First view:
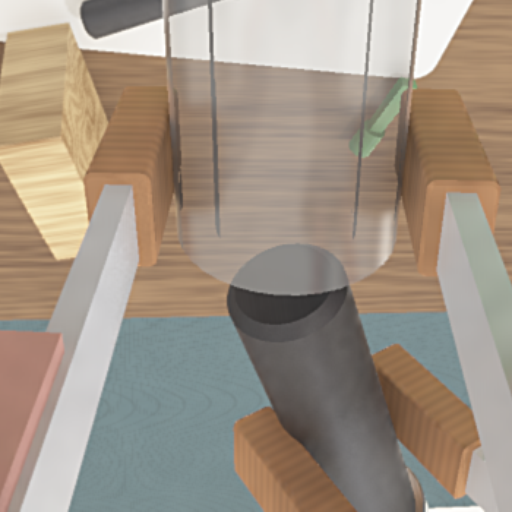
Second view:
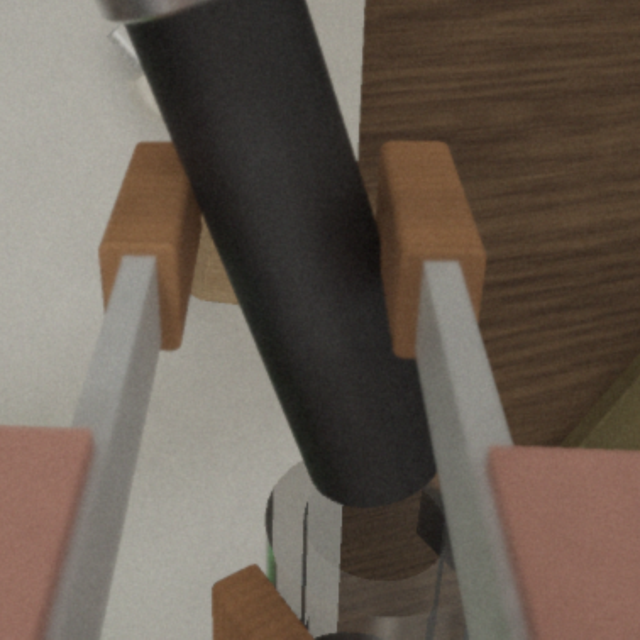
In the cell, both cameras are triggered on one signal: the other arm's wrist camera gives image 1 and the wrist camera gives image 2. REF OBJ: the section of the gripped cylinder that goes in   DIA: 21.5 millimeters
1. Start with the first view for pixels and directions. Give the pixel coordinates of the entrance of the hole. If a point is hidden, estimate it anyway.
(285, 222)
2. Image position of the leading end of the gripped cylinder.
(283, 282)
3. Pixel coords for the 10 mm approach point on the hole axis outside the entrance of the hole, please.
(284, 271)
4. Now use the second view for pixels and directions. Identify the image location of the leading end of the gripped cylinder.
(378, 462)
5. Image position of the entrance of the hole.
(374, 522)
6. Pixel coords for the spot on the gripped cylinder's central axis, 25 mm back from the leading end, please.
(333, 338)
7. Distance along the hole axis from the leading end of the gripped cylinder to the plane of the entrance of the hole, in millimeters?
13 mm
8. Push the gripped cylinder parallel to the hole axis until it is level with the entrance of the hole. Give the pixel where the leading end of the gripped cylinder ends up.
(373, 521)
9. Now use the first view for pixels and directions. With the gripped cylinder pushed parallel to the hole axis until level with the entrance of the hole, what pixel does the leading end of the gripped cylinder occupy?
(284, 221)
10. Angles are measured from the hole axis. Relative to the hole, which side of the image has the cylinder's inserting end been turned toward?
Left
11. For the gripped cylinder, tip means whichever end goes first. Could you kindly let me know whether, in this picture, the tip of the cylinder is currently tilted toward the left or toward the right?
The tip is tilted toward the left.
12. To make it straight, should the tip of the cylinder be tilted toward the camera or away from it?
The tip should be tilted 10.3° away from the camera.
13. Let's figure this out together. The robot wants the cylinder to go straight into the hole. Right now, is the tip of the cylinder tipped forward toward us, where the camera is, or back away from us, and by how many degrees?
Forward toward us, 10.3 degrees.
